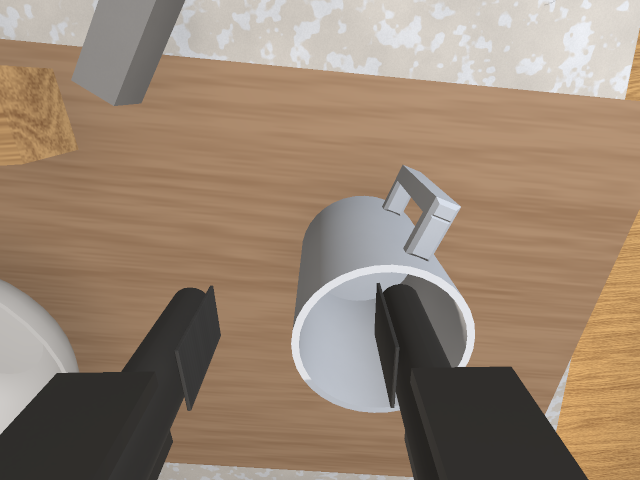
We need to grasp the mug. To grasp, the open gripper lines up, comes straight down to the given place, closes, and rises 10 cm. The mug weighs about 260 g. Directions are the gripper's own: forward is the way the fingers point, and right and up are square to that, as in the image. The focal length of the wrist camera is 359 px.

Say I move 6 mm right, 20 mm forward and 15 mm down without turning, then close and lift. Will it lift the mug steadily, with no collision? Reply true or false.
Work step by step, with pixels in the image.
Open fingertips: [249, 313] and [382, 311]
Their height above the table: 104 mm
Way in: clear.
Between the pads: nothing. They close 3 mm short of it.
Answer: false

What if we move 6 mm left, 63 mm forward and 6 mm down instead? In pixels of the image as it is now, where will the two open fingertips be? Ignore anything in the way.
[239, 253] and [347, 251]

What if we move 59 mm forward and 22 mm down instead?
[251, 282] and [358, 280]

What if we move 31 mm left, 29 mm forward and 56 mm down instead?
[186, 373] and [300, 372]

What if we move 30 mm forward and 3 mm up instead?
[234, 265] and [366, 262]
